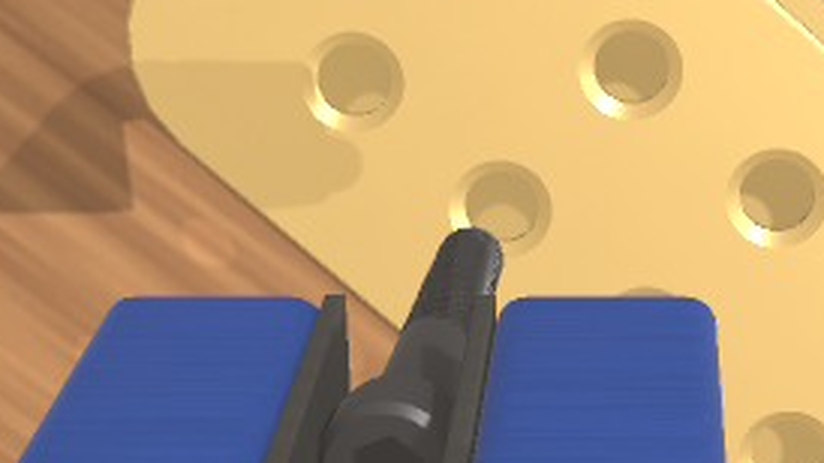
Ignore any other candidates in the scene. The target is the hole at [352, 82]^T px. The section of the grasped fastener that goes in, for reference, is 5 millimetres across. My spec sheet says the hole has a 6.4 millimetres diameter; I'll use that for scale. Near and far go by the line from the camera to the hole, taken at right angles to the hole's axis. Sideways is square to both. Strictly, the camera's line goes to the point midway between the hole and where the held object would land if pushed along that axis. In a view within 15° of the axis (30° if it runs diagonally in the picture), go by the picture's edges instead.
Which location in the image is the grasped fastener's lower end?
(471,257)
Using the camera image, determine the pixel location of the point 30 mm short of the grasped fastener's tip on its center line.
(406,423)
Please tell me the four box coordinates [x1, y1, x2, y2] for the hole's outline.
[314, 45, 390, 118]
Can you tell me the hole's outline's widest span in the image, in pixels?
76 px
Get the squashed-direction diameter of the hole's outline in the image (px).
72 px
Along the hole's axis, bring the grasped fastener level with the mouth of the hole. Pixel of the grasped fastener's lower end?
(501,172)
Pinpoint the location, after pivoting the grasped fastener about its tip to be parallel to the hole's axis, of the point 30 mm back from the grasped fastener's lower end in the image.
(401,450)
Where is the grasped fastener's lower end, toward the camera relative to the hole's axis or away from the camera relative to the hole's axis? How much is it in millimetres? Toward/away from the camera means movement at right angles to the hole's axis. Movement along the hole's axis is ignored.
Away, 0.9 mm
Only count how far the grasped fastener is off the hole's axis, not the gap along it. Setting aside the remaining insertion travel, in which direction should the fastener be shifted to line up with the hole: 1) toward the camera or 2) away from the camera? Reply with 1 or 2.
1
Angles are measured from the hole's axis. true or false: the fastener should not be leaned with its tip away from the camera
true
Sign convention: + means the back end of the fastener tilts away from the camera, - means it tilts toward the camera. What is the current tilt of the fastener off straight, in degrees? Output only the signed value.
-3
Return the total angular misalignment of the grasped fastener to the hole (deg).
3°
